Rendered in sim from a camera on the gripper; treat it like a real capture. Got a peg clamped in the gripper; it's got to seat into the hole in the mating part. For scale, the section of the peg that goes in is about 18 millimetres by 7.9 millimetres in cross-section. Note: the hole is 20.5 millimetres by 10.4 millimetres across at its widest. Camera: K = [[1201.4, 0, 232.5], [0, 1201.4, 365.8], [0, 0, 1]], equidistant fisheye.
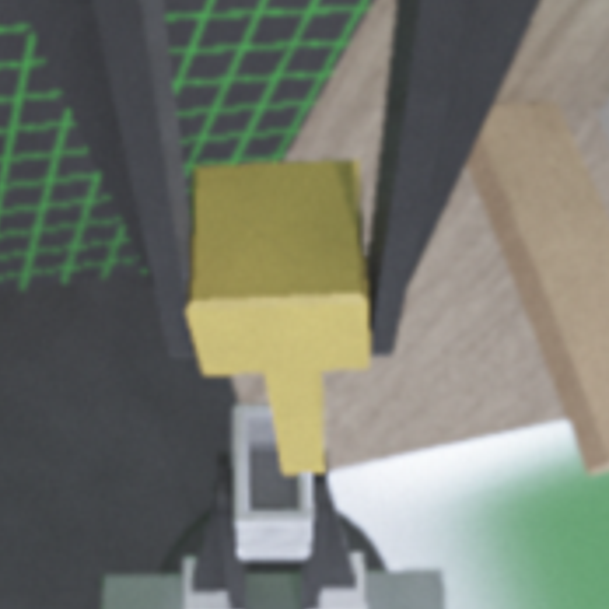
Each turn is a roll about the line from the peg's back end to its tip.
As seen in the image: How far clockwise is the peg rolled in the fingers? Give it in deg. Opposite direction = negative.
0
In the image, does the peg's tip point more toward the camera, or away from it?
away
